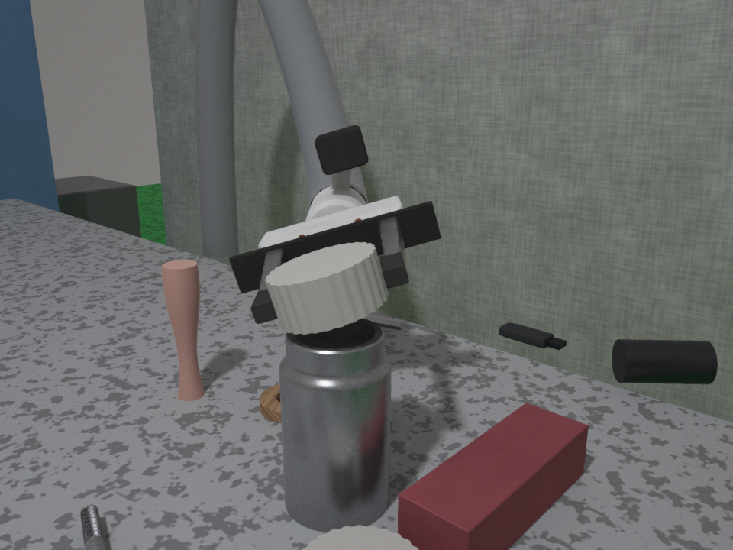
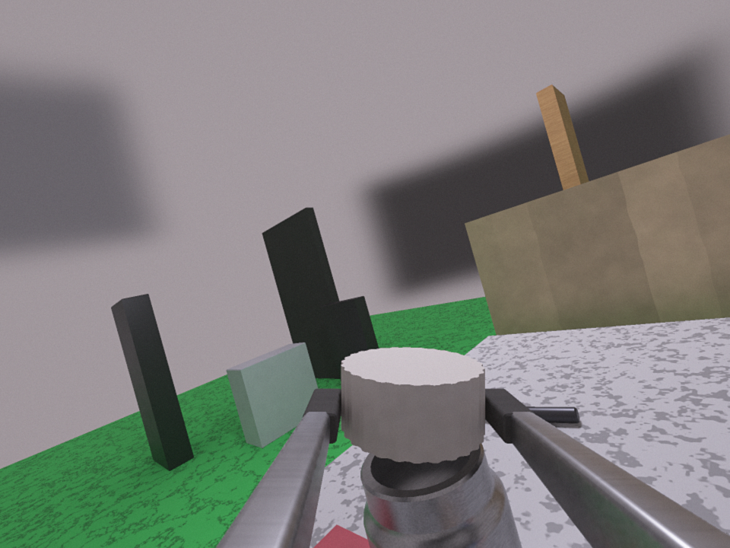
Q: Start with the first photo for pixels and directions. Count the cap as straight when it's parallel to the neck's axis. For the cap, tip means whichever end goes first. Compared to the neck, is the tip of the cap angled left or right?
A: Right.
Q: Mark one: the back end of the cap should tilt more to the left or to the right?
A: right
